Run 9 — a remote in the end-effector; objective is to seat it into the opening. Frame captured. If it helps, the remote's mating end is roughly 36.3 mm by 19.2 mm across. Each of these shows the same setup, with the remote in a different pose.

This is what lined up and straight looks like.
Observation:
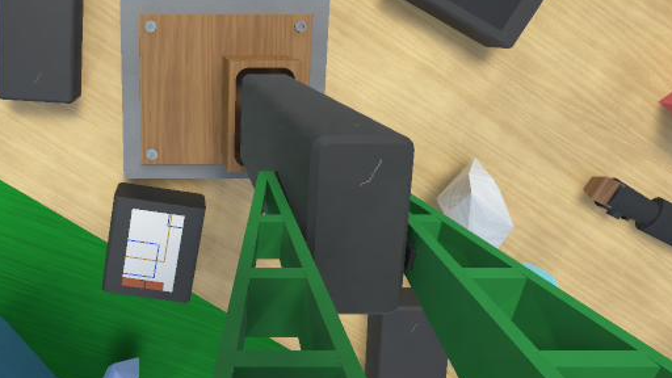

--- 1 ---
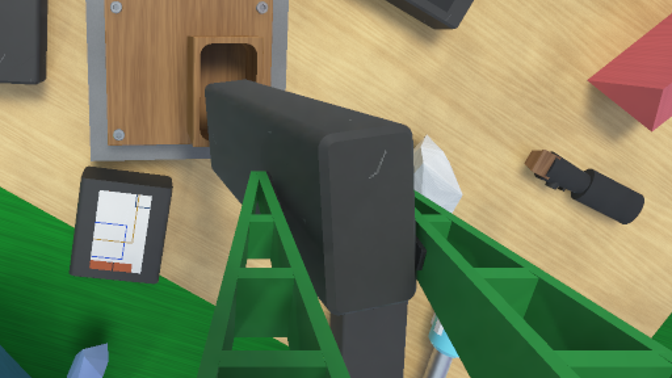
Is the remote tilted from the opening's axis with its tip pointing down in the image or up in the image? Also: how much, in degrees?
Down, 1°

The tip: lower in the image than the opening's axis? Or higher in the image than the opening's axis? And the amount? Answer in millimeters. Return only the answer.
Lower, 12.3 mm

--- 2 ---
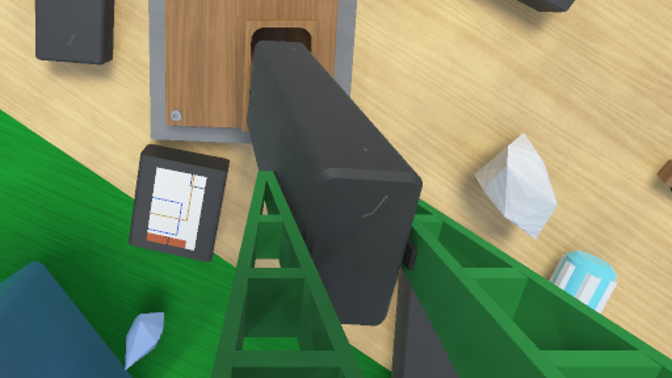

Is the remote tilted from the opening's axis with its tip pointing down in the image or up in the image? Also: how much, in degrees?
Up, 10°

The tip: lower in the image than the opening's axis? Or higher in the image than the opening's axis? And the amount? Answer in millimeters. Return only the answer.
Lower, 2.0 mm

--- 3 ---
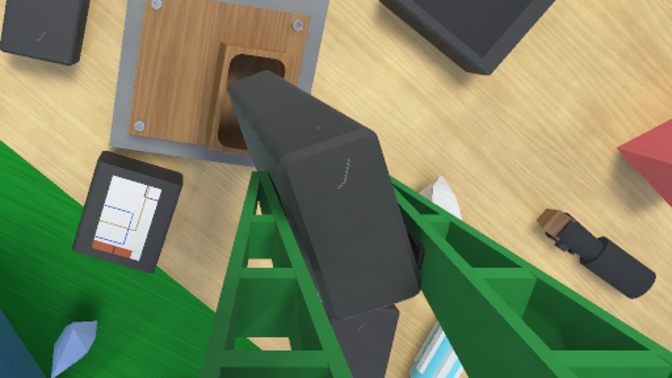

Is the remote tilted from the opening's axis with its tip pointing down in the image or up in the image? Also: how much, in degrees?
0°

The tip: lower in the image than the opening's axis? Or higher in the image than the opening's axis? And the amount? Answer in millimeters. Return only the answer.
Lower, 3.8 mm

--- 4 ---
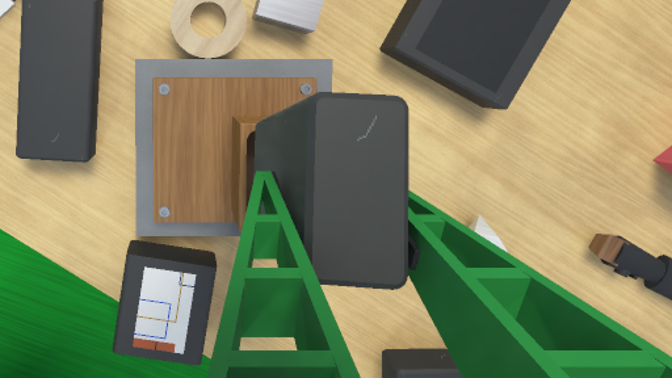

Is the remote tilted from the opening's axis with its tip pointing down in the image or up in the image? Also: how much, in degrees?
Down, 10°

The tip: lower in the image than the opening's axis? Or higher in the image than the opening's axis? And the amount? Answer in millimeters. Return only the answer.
Higher, 6.5 mm
